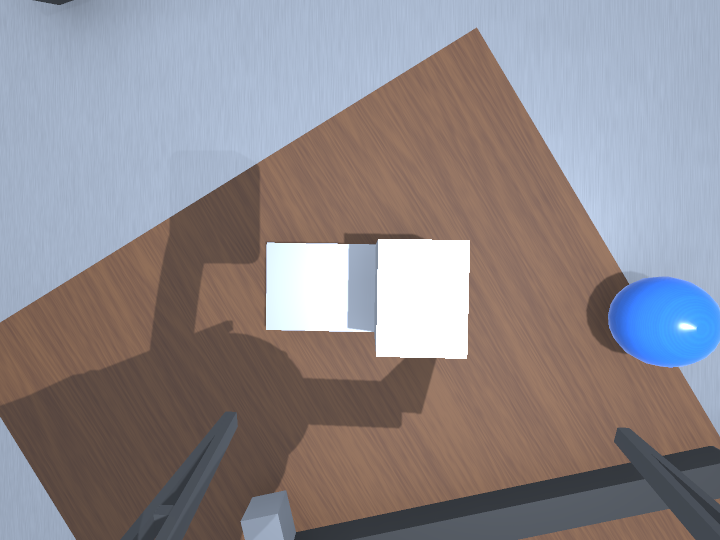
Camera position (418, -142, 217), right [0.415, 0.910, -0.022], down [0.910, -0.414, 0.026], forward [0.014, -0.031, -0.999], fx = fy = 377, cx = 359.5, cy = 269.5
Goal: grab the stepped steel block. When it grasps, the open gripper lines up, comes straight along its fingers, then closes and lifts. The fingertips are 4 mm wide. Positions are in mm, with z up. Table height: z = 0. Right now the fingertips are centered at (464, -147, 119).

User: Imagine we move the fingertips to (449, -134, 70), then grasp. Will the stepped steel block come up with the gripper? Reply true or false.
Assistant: false

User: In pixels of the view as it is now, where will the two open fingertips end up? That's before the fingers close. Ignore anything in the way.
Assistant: (294, 320) and (548, 328)

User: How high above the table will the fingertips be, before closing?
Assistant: 70 mm

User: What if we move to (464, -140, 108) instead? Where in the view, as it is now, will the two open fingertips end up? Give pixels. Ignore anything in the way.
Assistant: (269, 395) and (613, 408)

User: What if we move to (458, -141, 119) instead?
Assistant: (246, 391) and (626, 406)

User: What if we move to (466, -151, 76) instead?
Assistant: (270, 381) and (534, 392)
